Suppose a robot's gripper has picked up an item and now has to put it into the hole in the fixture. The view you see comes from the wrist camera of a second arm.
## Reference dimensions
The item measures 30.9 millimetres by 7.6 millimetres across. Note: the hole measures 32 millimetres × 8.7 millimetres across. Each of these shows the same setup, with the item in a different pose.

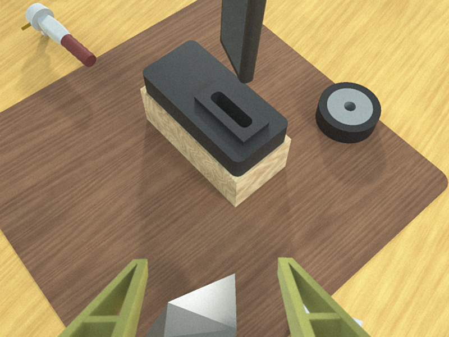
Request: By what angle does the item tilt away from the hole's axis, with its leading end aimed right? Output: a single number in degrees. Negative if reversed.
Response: -2

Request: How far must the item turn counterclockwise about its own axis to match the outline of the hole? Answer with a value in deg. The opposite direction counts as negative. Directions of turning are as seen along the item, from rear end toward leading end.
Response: +19
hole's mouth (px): x=231, y=109
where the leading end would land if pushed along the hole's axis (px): x=234, y=112

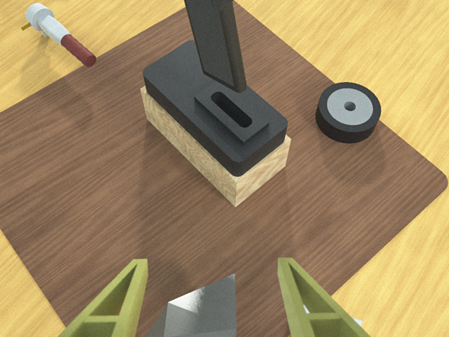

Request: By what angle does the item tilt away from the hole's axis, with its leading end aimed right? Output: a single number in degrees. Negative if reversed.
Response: +10

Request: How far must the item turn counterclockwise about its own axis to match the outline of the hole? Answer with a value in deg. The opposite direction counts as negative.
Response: -6
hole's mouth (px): x=231, y=109
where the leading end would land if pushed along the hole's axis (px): x=224, y=102

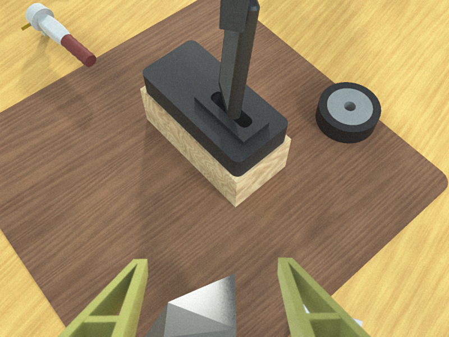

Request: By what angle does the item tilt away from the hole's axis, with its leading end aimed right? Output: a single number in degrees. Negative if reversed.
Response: -5

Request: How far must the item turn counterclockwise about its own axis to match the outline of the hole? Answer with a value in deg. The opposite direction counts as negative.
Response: +30
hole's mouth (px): x=231, y=109
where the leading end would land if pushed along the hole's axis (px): x=228, y=106

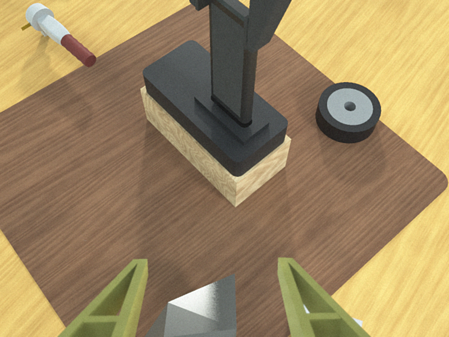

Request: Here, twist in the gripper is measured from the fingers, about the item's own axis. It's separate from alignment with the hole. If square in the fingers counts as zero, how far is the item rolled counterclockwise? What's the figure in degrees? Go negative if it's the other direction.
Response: 0

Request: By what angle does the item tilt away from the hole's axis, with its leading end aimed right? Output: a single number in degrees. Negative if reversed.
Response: 0

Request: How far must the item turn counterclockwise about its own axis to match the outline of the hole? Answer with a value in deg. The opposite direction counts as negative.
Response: 0
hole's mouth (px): x=231, y=109
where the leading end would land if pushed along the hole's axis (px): x=231, y=109
